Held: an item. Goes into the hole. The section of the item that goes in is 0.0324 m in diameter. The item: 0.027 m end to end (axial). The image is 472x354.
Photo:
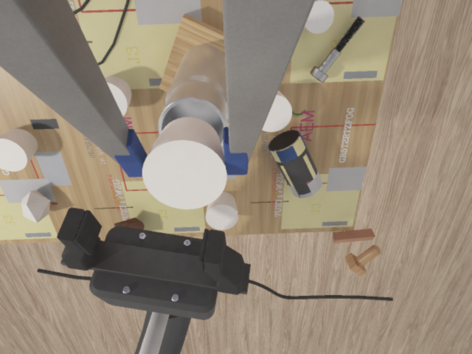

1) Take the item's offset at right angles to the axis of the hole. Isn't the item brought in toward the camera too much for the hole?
Yes
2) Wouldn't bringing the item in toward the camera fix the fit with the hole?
No
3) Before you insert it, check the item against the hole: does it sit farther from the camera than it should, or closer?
Closer
